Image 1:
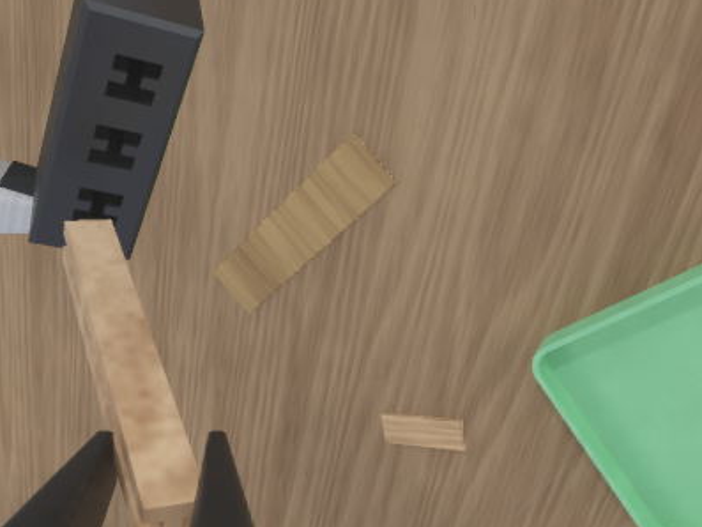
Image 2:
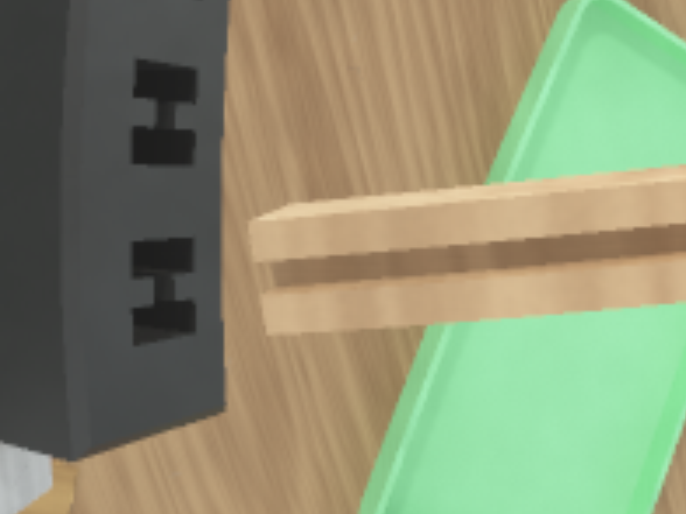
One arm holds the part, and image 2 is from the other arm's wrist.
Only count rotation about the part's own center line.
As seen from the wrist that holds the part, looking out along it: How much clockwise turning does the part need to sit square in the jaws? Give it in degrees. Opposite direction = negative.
-11
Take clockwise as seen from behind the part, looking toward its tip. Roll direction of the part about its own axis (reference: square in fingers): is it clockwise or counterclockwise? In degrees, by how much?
Clockwise, 11°
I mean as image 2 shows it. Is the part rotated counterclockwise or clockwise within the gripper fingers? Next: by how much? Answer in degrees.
Clockwise, 11°
